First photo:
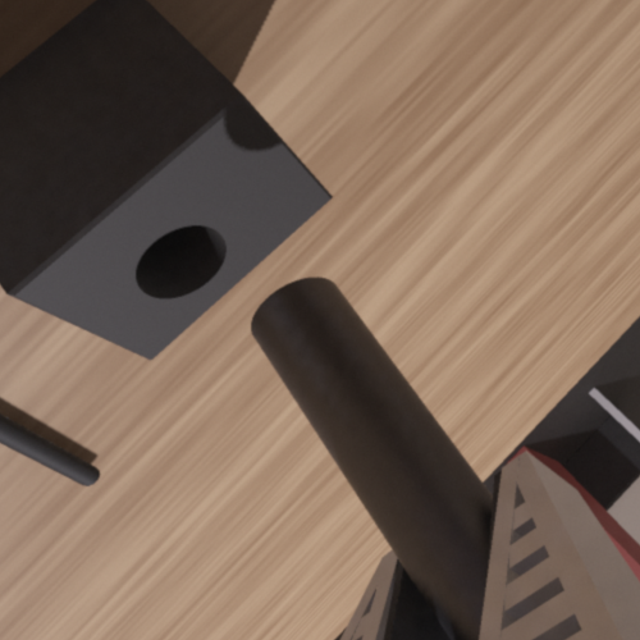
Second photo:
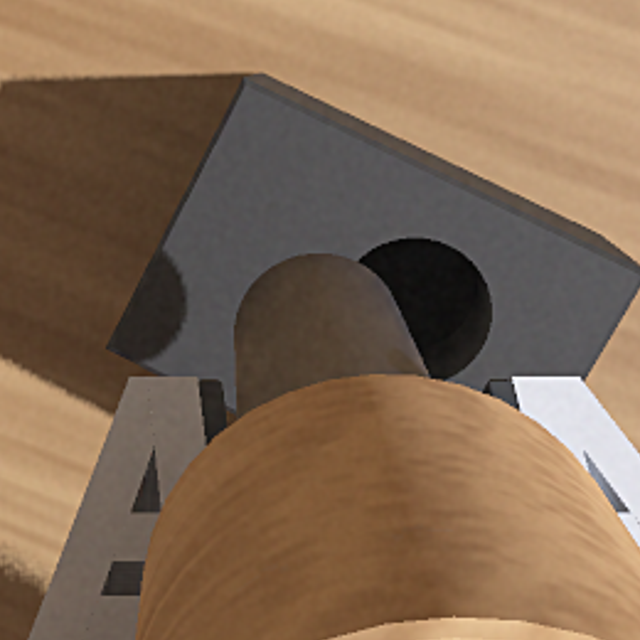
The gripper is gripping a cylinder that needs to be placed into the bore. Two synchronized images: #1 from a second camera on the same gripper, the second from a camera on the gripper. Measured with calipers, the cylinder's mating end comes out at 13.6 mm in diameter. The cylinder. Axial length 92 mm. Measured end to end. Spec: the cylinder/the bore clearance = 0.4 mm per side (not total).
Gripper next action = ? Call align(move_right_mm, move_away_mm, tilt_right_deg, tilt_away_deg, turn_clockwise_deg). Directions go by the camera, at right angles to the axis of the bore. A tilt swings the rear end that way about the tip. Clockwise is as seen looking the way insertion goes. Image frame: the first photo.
align(-7.7, 3.6, 6, 1, 0)
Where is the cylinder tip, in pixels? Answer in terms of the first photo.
(296,312)
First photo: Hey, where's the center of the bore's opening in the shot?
(182,262)
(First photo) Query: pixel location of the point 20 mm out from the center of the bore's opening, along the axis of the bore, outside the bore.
(252,345)
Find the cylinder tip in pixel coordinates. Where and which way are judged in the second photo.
(316,333)
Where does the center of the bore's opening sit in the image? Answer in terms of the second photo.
(412,313)
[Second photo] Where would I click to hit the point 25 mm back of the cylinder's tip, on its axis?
(335,413)
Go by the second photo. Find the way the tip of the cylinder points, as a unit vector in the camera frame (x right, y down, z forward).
[0.18, -0.25, 0.95]
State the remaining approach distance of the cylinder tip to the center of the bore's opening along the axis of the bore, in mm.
22.6 mm
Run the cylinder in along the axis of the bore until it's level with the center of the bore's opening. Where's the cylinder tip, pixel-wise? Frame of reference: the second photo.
(322,296)
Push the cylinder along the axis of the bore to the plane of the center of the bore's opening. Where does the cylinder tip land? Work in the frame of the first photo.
(214,220)
